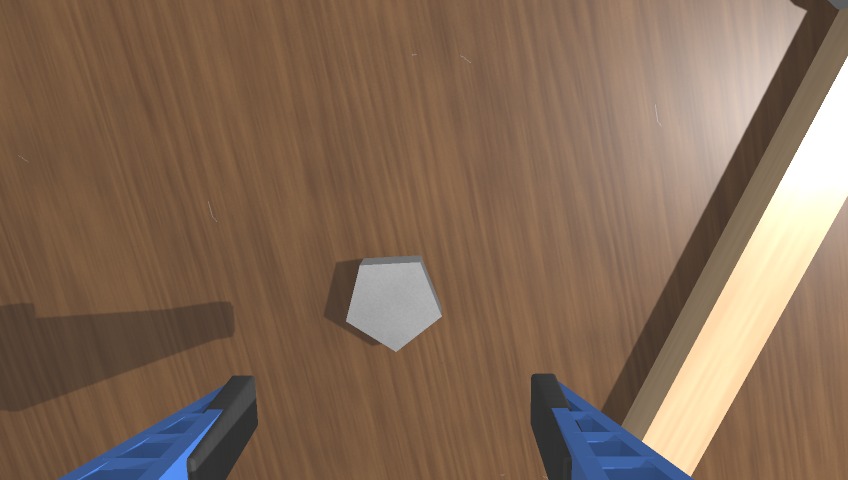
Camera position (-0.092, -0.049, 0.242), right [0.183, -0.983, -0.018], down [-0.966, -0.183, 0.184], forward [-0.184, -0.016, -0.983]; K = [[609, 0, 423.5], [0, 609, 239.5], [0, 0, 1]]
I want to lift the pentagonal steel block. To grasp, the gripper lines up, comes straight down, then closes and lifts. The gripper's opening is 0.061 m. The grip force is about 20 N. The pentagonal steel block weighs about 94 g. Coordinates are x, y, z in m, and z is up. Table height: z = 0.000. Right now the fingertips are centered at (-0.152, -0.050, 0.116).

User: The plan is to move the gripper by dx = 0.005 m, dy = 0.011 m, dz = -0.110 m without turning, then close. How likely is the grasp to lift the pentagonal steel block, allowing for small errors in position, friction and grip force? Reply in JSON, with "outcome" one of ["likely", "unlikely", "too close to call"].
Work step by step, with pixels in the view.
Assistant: Open fingertips: (310, 262) and (463, 261)
Their height above the table: 0.006 m
Way in: clear.
The fingers overlap it by 0.007 m from their tips.
Width at the pads: 0.026 m
Once gripped, the pads press on it about 20° from head-on.
Weight: about 94 g
Center of mass: (393, 299), 0.015 m horizontally from the middle of where it's gripped
The pads can hold that.
Answer: {"outcome": "likely"}
